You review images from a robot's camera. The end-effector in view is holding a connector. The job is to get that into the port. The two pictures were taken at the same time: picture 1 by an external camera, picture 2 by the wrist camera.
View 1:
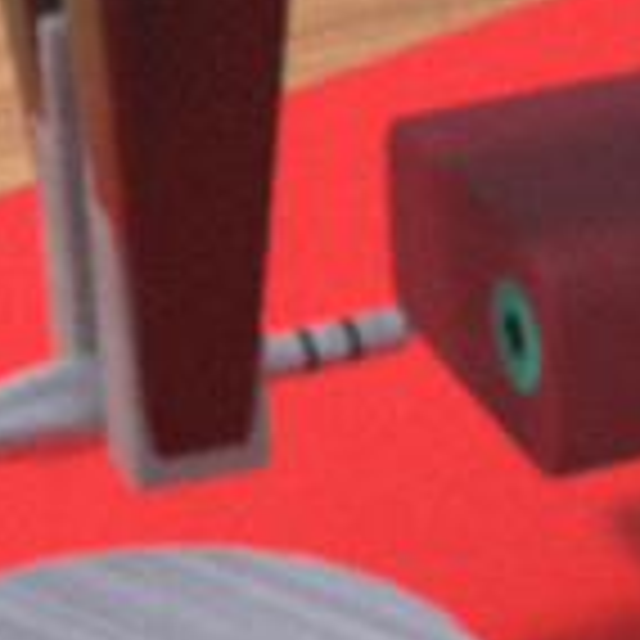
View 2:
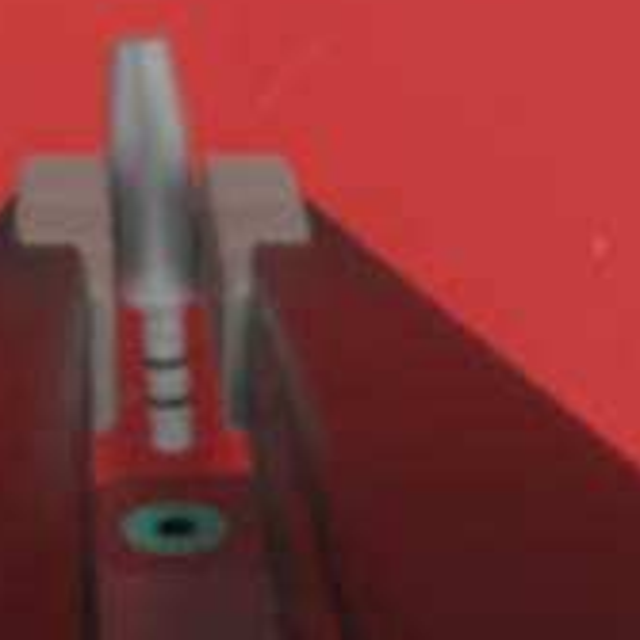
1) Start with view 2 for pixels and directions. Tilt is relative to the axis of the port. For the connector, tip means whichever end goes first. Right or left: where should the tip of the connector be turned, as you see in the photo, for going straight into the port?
left
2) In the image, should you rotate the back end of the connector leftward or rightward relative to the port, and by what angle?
Rightward, 2.5°
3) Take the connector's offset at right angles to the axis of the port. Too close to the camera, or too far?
Too close.
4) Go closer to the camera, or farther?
Farther.
